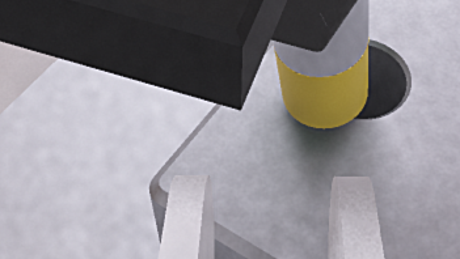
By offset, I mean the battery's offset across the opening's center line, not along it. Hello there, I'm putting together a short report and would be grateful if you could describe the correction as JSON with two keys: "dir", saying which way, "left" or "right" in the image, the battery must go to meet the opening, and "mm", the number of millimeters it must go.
{"dir": "right", "mm": 5.5}

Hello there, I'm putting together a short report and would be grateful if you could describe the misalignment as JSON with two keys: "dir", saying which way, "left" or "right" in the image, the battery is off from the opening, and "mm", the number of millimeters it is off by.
{"dir": "left", "mm": 5.5}

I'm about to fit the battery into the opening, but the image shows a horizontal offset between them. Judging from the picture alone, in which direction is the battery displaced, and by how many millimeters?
Left, 5.5 mm.

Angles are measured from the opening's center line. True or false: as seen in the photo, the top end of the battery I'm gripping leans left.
True

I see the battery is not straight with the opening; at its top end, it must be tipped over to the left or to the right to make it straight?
It must be tipped to the right.

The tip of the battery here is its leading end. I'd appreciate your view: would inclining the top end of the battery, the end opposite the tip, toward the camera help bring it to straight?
No

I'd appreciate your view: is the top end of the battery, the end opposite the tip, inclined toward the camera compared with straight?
Yes

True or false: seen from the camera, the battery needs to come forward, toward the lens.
False
